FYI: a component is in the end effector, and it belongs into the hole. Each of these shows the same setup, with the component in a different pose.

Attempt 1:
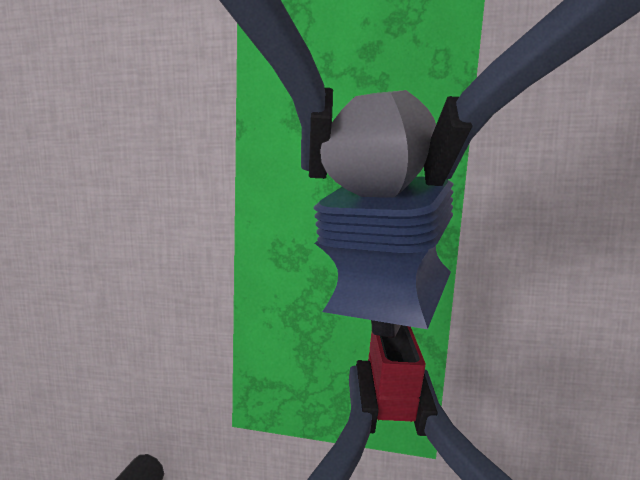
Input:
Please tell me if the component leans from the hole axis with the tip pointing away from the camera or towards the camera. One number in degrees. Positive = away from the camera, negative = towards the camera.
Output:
3.9
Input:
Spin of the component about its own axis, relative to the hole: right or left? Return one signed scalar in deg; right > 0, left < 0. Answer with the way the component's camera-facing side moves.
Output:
-26.4
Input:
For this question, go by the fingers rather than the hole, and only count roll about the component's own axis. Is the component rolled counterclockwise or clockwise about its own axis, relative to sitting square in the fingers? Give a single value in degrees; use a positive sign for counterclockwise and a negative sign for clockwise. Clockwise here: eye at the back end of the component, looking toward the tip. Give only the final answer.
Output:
-26.2
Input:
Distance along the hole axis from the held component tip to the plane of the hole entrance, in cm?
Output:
0.83 cm

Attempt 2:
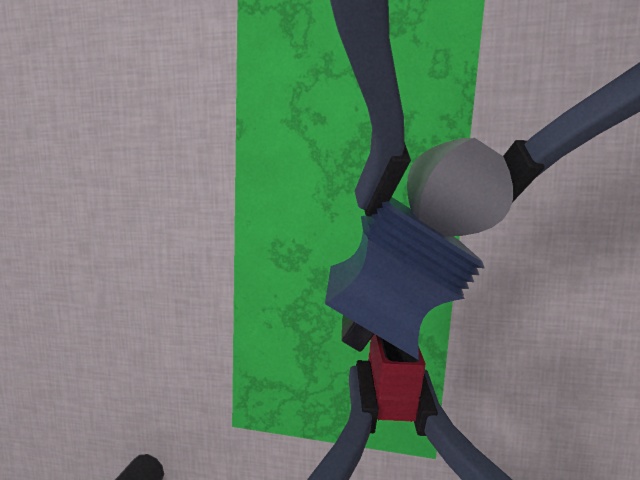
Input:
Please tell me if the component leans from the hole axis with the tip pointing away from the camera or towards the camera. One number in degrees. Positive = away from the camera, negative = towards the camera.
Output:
-8.5
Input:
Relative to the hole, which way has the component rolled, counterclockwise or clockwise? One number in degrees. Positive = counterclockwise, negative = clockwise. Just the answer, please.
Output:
-5.8
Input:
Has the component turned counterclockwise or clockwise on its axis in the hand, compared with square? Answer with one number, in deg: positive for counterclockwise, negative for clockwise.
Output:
-19.6
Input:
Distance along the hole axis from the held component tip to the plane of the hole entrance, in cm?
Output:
0.26 cm

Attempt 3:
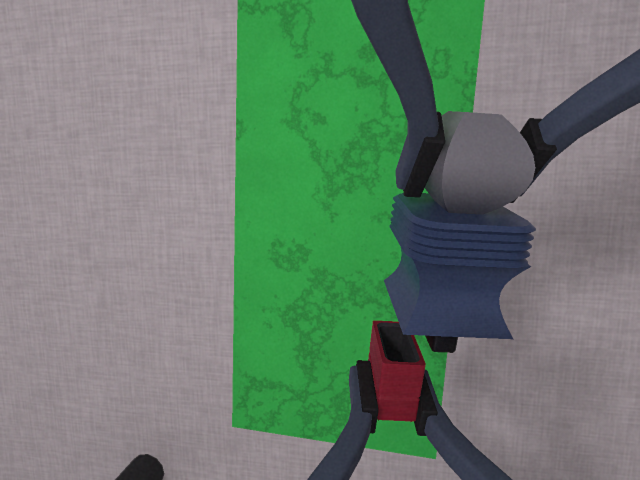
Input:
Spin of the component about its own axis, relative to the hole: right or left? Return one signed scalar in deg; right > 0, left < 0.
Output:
0.0
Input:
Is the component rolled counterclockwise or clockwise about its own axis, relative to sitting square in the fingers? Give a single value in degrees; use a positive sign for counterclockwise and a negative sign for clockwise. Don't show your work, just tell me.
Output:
0.0
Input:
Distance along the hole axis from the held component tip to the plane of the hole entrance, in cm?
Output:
0.38 cm
